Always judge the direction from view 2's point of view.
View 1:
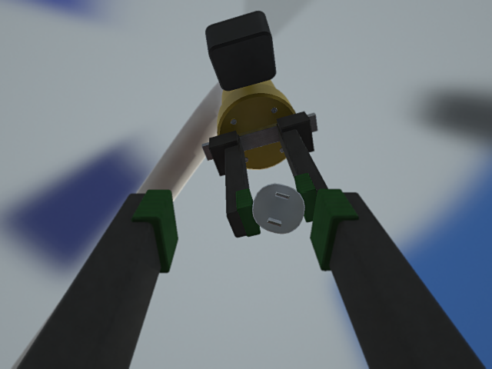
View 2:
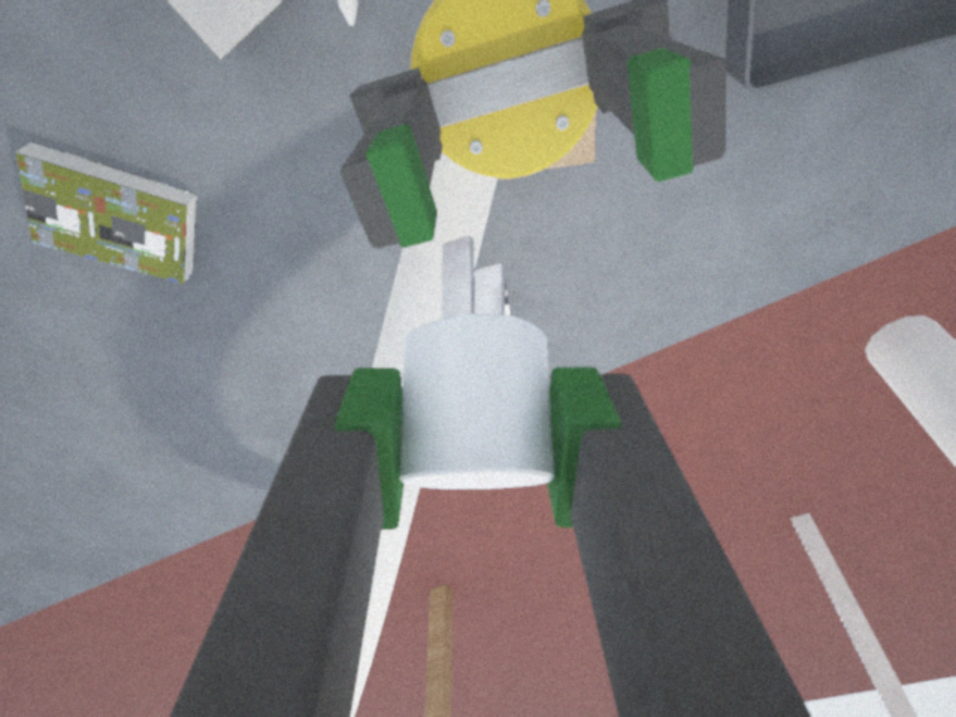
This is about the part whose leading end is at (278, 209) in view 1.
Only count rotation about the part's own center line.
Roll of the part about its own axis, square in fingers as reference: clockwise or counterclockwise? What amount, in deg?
counterclockwise, 31 degrees
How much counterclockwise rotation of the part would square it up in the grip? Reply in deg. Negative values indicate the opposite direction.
-31
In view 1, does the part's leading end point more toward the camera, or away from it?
toward
